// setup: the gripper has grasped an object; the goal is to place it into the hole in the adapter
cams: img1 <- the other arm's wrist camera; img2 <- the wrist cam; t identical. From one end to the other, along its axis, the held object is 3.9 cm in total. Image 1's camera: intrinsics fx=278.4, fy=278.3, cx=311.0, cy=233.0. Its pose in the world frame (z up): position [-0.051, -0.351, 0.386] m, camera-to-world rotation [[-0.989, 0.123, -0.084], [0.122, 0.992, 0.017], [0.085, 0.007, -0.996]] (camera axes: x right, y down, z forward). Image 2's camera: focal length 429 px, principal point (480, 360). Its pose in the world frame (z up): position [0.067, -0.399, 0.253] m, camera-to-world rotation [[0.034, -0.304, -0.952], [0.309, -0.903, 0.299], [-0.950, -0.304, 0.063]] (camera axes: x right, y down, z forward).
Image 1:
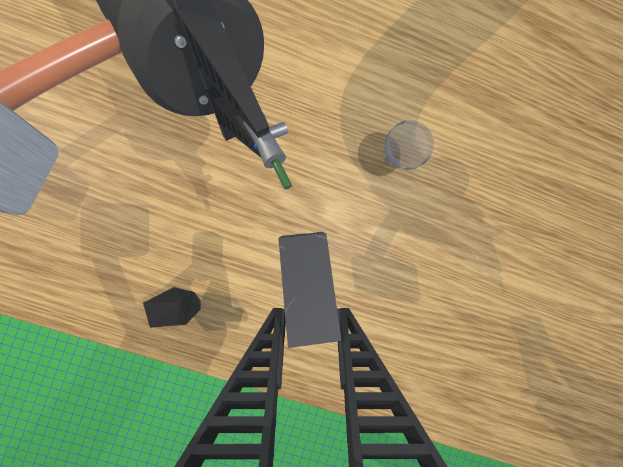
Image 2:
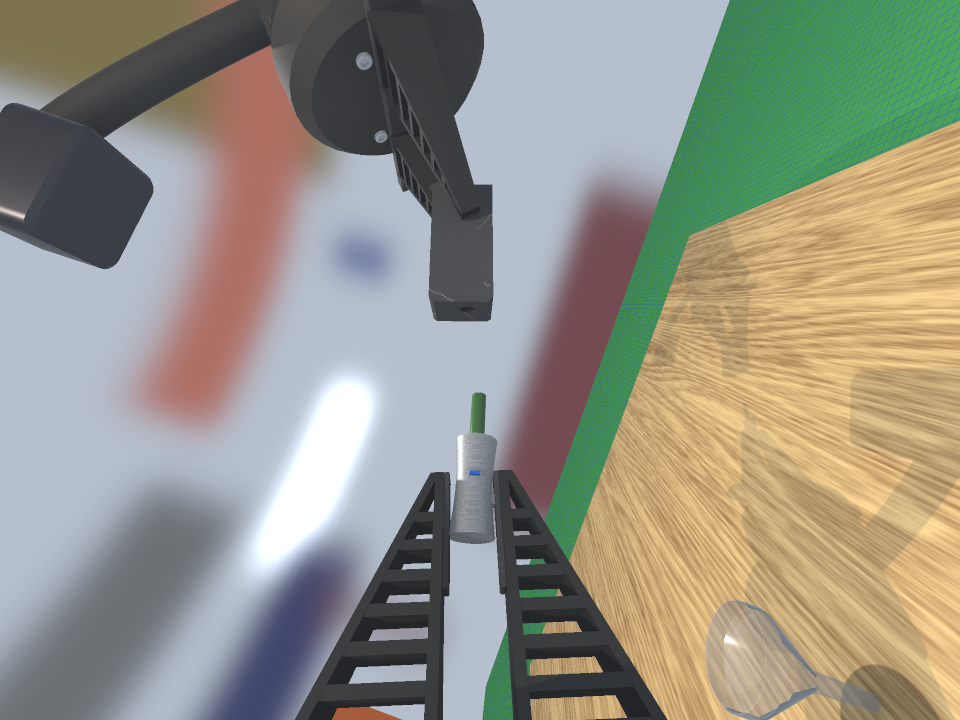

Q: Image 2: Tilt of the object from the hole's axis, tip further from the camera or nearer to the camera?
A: Further
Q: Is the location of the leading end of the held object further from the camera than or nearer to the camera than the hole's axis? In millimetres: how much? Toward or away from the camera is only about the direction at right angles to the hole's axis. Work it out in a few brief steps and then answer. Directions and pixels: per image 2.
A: Image 2: tip at (479, 395), hole at (467, 309)
Image 1: tip at (288, 187), hole at (296, 241)
Let g be the gap along the axis, d the offset away from image 2's camera, and s the offset to the right in image 2
s ≈ 3.7 mm
In image 2 it looks 24.6 mm out along the axis: 0.92 g + 0.39 d - 0.01 s = 24.6
In image 1 it looks -1.0 mm across the axis (right is positive): 1.0 d - 0.04 s = -1.0
Solving: g = 27.1 mm, d = -0.9 mm
Answer: 0.9 mm nearer
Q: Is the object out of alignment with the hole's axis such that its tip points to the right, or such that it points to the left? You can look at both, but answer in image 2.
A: Right
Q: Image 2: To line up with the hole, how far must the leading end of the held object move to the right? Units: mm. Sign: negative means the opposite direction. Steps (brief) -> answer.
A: Tip at (479, 395), hole at (467, 309)
Gap along the axis ≈ 27.1 mm
Pushed straight in, it lands at (479, 308)
Its miss has a component of 12.2 px to the right
Scale that way ≈ 3.27 px/mm
Offset = 12.2 / 3.27 = 3.7 mm
Answer: -3.7
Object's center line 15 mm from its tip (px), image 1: (274, 160)
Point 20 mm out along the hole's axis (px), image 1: (291, 197)
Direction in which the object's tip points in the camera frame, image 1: [0.44, 0.88, -0.20]
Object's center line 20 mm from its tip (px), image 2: (475, 462)
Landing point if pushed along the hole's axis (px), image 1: (294, 243)
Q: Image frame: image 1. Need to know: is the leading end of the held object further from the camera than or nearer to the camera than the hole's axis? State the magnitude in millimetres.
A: 3.7 mm further
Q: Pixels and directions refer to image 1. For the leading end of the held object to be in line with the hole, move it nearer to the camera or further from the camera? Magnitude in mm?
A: 3.7 mm nearer
